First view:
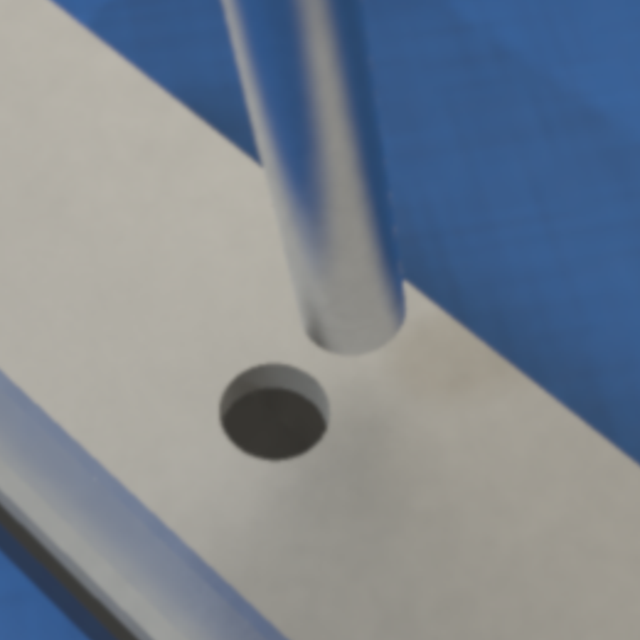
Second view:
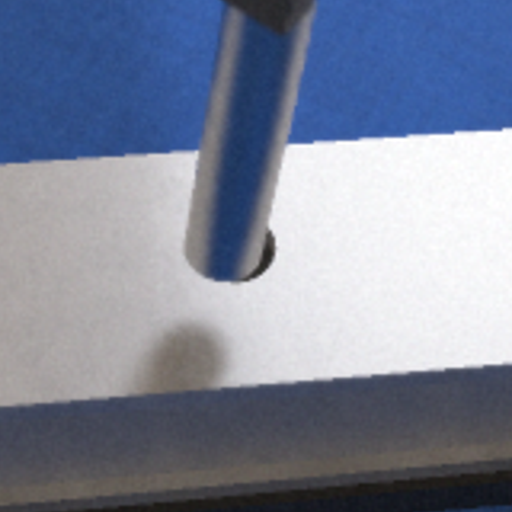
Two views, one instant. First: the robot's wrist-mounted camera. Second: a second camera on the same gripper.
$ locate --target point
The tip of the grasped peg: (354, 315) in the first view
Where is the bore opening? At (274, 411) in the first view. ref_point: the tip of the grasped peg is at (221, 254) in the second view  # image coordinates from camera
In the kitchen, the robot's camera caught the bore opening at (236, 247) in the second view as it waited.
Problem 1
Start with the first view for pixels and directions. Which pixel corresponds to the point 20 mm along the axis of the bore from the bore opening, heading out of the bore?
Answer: (279, 262)
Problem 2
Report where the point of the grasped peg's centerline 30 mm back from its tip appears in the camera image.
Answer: (300, 40)
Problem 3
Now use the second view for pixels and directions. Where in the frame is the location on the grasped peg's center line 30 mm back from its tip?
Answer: (261, 49)
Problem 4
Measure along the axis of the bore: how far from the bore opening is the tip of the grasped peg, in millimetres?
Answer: 9.3 mm
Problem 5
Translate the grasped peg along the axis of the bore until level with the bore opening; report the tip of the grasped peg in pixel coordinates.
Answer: (220, 297)
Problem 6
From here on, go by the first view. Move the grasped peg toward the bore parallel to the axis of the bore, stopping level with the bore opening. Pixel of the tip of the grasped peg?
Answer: (347, 381)
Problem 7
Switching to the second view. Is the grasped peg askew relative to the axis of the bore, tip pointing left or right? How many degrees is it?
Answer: left, 6°
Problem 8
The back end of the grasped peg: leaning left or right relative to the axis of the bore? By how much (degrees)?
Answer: right, 6°
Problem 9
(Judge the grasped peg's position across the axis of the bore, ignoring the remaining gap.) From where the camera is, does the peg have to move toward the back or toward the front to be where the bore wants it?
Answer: back
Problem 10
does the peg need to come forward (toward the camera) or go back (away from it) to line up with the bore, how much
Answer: back, 6.0 mm
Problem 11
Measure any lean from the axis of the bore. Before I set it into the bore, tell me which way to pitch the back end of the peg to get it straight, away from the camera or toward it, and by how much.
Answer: Toward the camera by 7°
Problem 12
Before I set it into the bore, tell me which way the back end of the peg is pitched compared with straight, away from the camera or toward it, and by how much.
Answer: Away from the camera by 7°
